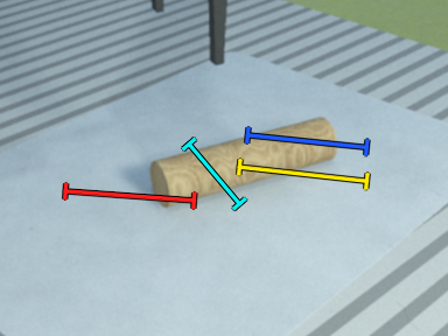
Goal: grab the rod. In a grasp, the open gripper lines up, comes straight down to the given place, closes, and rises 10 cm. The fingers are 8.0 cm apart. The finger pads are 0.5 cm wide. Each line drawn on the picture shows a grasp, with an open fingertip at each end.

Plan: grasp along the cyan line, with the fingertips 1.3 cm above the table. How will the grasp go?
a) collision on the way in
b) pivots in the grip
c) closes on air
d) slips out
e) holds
e
